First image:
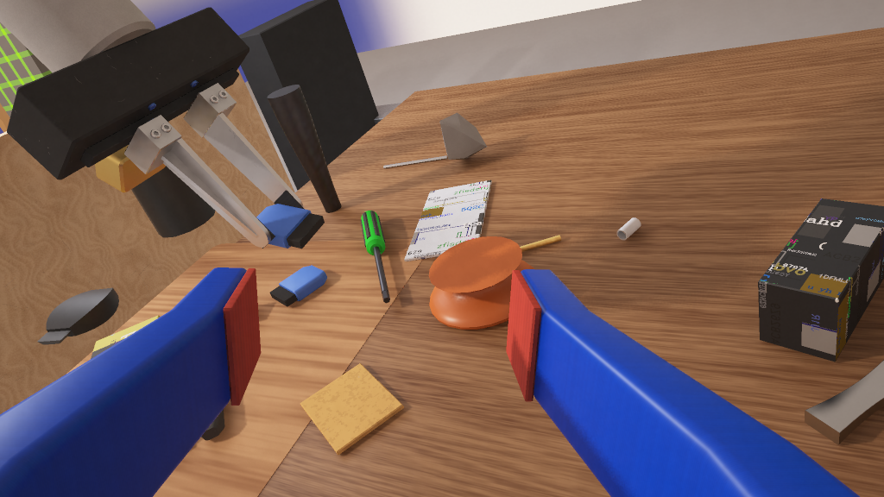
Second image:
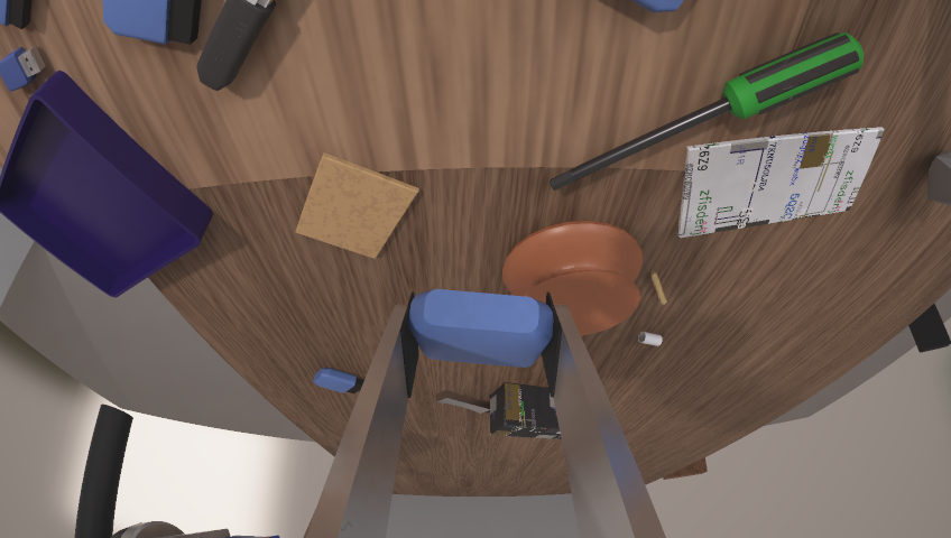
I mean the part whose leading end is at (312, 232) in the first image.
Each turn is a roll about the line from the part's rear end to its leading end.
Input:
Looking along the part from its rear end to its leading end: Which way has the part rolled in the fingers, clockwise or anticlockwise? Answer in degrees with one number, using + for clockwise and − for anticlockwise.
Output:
+5
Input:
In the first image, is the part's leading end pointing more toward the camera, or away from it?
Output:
Toward
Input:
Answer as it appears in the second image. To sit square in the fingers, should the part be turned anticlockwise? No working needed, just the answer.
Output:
Yes
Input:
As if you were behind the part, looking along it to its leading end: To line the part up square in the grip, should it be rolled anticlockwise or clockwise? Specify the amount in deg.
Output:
Anticlockwise, 5 deg
